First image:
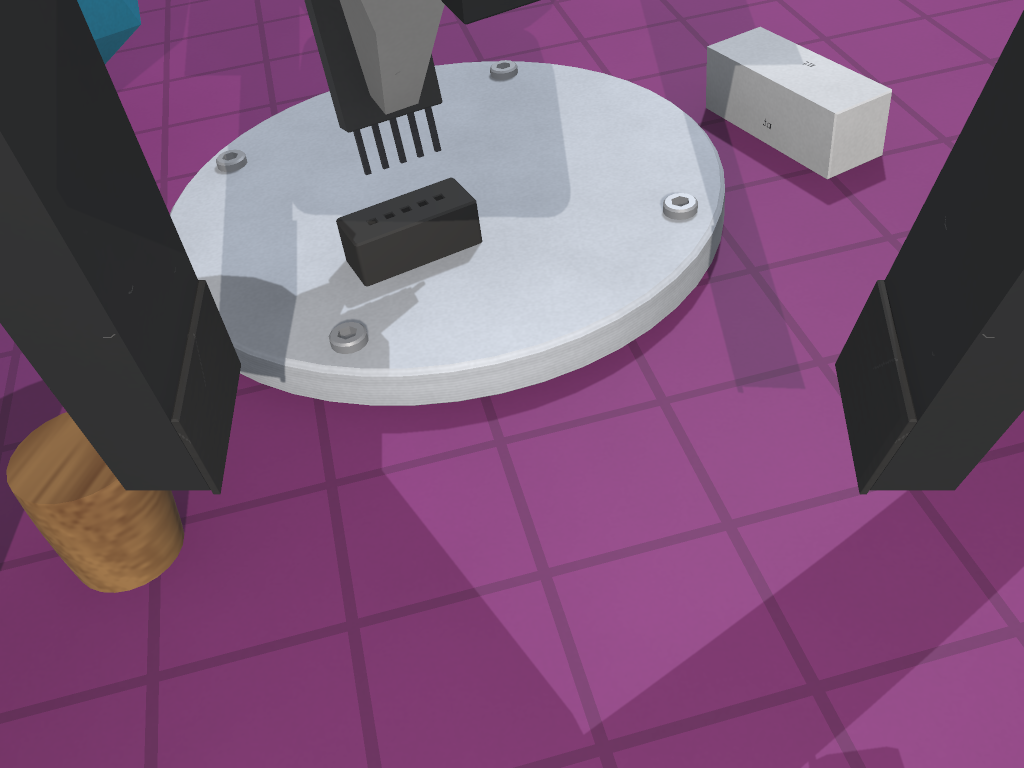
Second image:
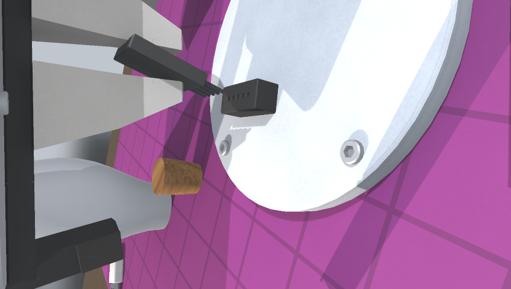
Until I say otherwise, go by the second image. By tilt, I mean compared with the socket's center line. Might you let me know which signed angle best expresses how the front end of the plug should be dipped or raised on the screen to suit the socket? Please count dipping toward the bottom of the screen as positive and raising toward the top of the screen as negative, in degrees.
-13°
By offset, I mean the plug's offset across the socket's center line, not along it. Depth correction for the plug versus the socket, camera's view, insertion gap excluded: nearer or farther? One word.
farther
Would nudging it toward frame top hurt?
No
